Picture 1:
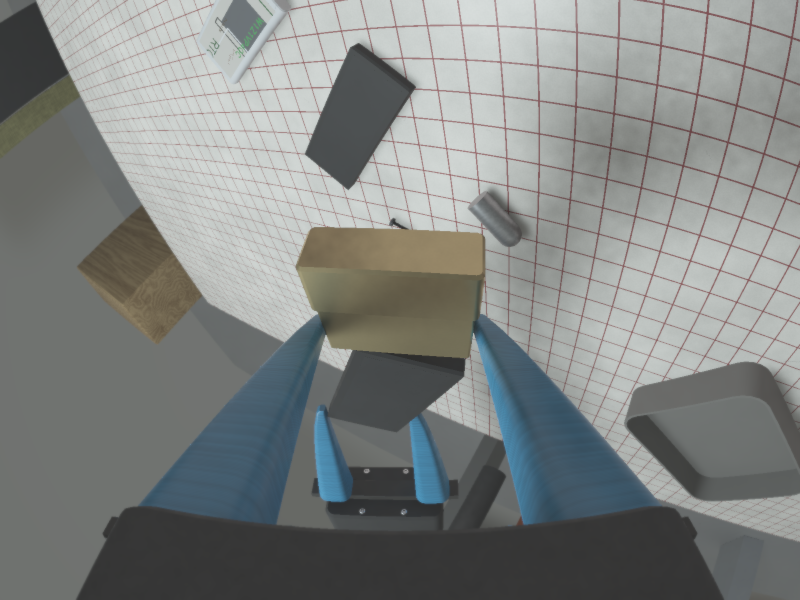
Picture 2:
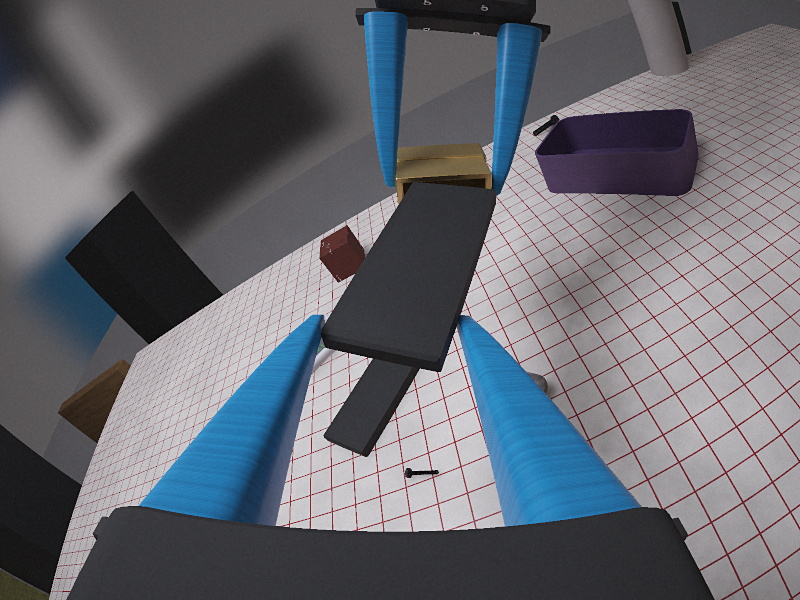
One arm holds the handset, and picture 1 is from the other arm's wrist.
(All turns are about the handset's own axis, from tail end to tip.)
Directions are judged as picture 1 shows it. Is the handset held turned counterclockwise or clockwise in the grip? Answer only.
Clockwise

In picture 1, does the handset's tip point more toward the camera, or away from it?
Toward
